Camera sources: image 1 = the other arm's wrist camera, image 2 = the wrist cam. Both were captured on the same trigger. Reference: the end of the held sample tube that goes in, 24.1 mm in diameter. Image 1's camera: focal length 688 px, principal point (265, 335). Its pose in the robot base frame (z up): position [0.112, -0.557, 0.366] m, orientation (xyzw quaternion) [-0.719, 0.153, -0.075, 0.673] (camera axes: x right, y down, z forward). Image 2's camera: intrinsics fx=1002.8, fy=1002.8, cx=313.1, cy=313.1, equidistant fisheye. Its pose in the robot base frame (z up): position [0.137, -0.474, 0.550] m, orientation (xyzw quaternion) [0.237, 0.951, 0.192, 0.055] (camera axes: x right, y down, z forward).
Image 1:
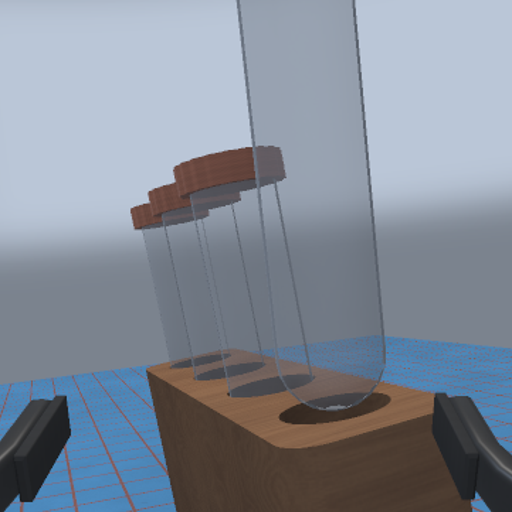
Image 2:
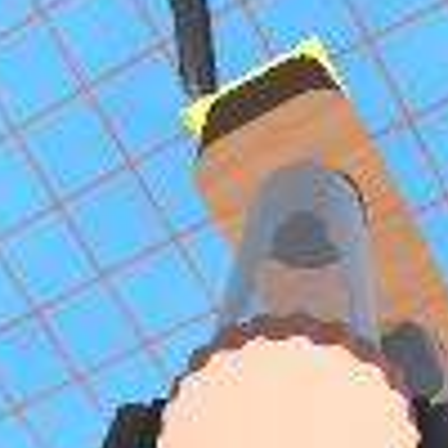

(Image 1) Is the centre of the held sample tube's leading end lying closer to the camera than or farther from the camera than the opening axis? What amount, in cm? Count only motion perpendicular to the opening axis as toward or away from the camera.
closer, 0.25 cm
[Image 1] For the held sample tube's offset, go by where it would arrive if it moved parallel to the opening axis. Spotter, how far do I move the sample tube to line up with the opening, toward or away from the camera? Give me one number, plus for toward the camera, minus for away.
-2.5 mm
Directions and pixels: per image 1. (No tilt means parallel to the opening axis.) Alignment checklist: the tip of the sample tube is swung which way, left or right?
left
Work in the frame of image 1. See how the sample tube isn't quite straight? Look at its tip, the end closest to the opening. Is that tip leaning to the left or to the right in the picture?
Left
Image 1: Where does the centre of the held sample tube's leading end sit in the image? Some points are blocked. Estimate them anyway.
(335, 408)
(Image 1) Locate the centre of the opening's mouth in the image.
(334, 407)
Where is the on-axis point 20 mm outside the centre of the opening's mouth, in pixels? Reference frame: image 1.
(318, 320)
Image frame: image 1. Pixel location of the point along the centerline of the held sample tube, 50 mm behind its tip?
(313, 180)
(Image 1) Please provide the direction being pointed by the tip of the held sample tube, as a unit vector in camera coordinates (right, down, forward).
[0.11, 0.99, 0.13]
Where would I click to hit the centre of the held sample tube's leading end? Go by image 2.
(306, 205)
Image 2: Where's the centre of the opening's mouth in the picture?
(308, 215)
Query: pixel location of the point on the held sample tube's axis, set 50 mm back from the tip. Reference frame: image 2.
(301, 275)
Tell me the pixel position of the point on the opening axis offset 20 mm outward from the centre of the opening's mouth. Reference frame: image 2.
(314, 240)
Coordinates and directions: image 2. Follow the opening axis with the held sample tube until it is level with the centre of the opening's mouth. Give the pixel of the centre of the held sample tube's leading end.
(306, 204)
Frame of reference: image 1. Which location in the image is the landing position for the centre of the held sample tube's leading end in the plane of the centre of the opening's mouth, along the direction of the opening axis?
(335, 409)
